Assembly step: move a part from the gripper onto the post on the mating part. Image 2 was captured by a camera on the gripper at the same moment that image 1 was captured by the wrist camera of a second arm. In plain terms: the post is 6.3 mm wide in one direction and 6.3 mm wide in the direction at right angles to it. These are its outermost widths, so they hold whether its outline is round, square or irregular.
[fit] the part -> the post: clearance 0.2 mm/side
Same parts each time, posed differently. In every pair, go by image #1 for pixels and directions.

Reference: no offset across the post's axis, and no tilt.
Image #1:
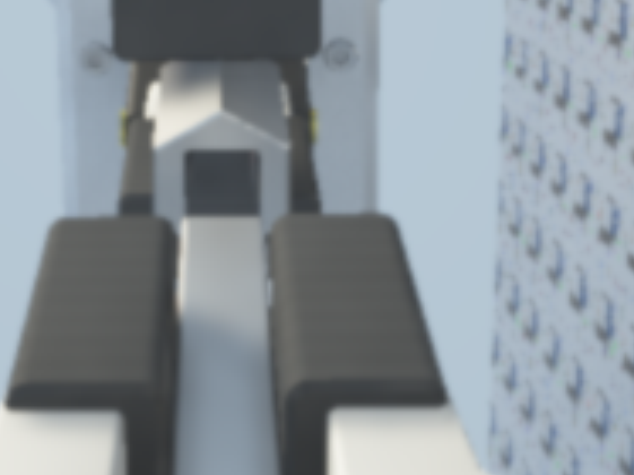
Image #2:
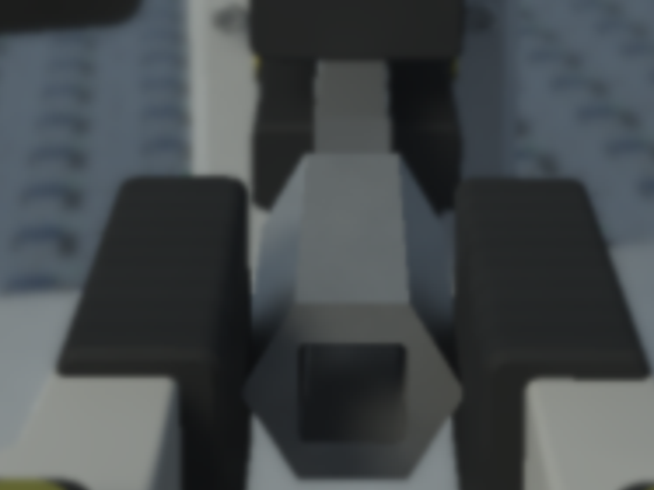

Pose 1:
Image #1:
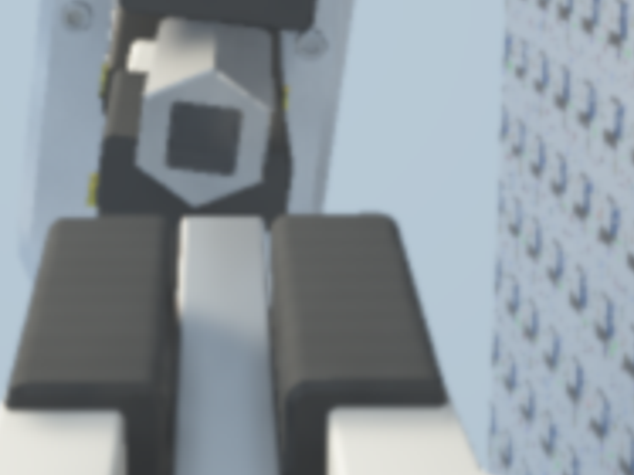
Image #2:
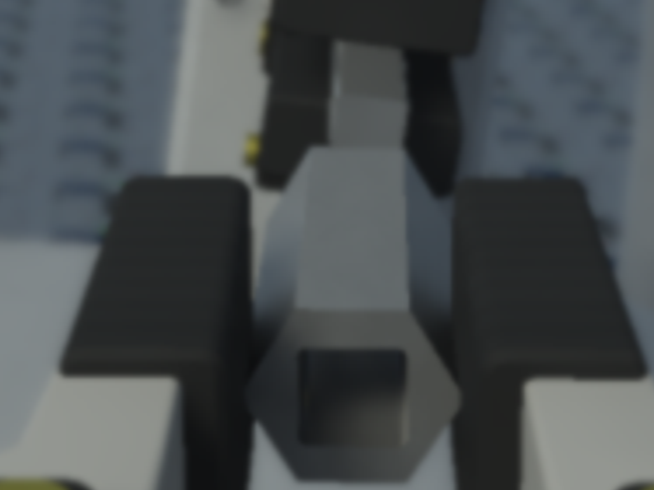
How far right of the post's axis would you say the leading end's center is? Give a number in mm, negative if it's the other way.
-1.7
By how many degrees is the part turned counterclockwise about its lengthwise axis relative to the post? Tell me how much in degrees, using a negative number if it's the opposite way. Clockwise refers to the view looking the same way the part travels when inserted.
8.0
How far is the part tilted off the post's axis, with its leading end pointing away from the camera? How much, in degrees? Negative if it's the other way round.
0.7
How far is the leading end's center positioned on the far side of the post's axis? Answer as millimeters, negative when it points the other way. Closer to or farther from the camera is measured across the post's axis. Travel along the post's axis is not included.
-1.3
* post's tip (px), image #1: [223, 255]
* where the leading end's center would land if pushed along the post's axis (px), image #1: [201, 240]

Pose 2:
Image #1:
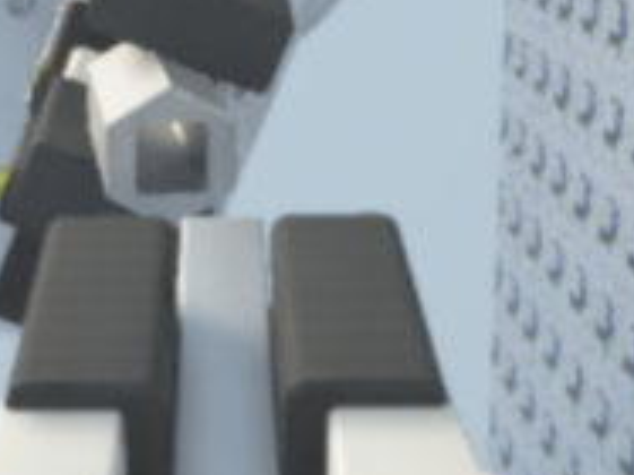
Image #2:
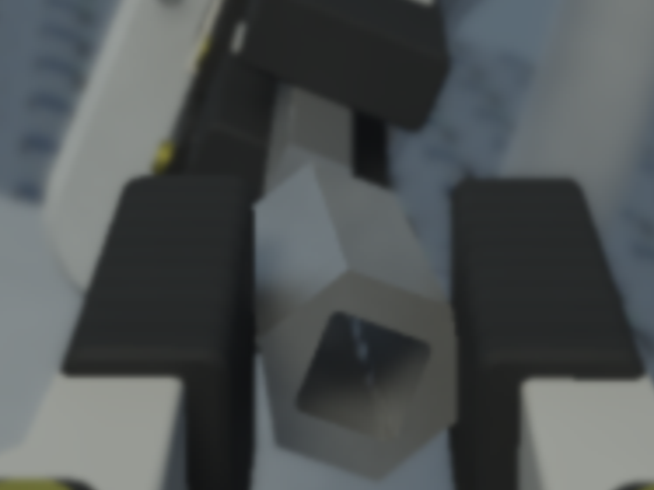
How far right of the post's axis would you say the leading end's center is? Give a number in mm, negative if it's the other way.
-4.5
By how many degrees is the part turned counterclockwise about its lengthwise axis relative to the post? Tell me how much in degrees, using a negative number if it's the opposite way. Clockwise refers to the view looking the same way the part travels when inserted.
0.4
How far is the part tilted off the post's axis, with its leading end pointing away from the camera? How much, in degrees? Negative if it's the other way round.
-4.1
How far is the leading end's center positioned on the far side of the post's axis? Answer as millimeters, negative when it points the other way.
0.2
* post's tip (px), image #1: [223, 255]
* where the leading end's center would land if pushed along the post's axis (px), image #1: [165, 255]

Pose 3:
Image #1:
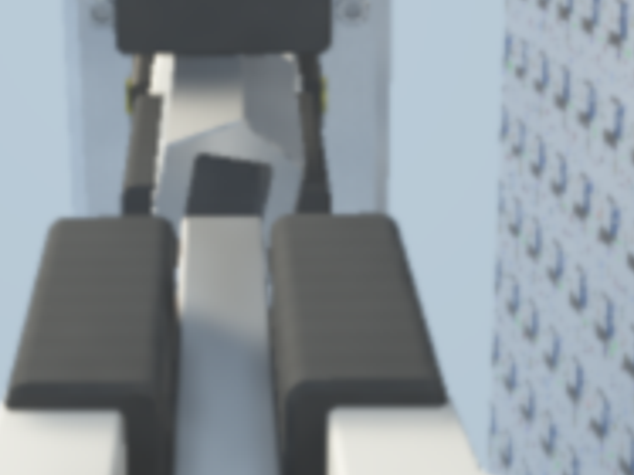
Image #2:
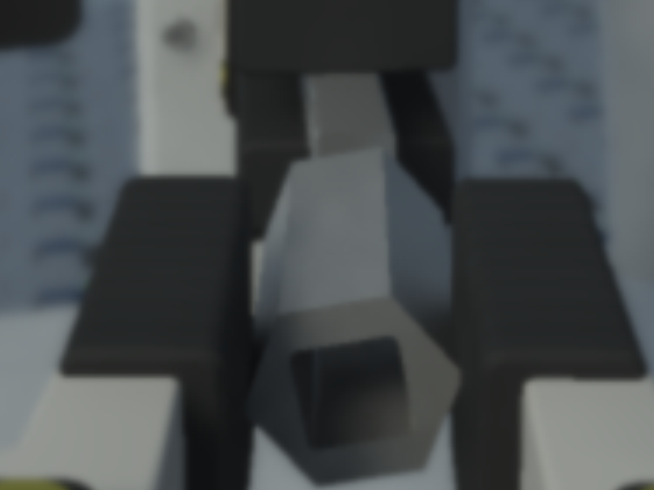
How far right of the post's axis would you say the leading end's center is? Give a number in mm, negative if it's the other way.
0.5
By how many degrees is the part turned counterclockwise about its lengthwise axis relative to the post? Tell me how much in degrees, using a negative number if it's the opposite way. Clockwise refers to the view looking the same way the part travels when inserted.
10.8
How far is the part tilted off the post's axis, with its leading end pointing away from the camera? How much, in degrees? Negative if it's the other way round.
4.1
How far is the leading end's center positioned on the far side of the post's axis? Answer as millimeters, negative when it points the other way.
-1.1
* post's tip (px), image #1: [223, 255]
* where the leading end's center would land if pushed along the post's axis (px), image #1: [229, 242]

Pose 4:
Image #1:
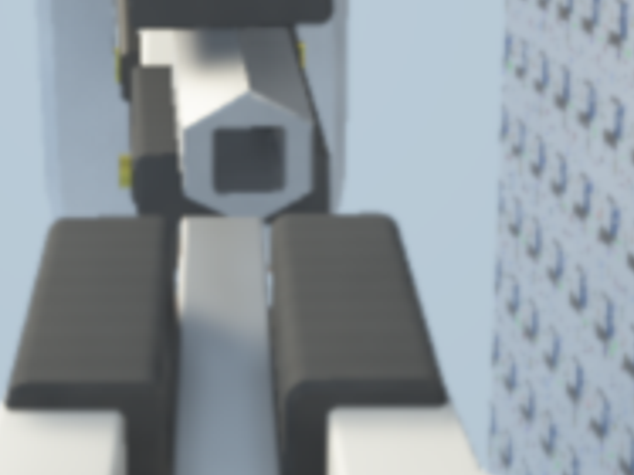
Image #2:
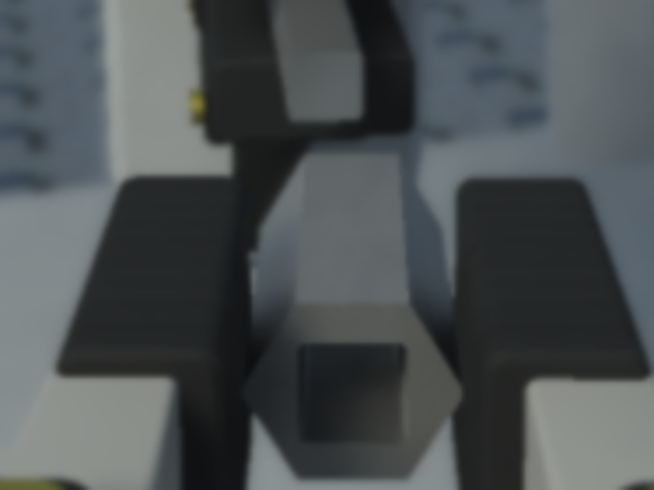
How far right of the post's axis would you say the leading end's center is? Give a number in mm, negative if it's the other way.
2.5
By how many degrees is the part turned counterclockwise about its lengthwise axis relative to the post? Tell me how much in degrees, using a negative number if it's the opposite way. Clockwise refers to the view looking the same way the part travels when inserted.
0.0
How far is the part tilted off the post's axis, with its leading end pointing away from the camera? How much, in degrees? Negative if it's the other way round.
6.3
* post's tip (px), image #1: [223, 255]
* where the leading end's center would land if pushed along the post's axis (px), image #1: [255, 255]

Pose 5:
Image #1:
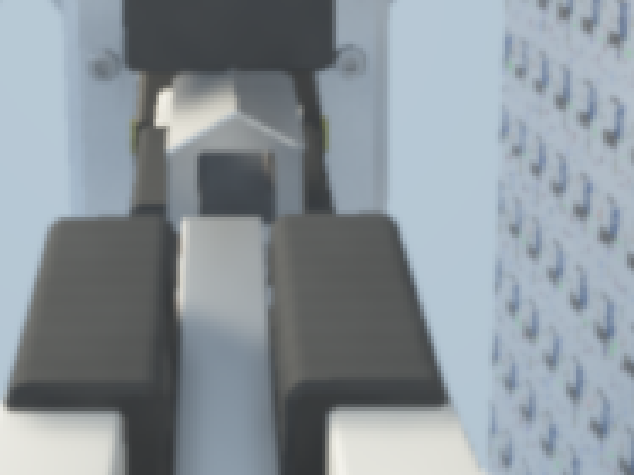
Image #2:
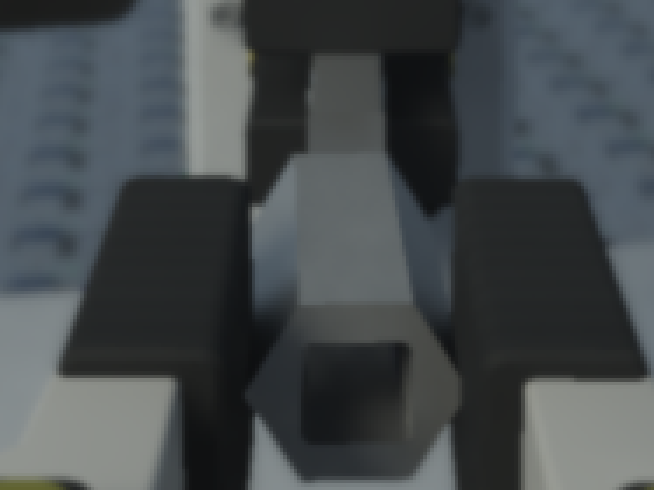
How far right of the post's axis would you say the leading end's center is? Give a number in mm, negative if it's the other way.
1.2
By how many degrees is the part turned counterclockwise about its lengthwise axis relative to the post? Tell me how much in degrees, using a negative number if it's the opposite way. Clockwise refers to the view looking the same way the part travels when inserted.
0.0
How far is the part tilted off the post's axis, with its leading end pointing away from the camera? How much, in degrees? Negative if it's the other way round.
-2.6
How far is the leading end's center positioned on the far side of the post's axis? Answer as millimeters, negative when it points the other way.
-0.4
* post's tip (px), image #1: [223, 255]
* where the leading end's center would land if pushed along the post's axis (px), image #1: [238, 250]
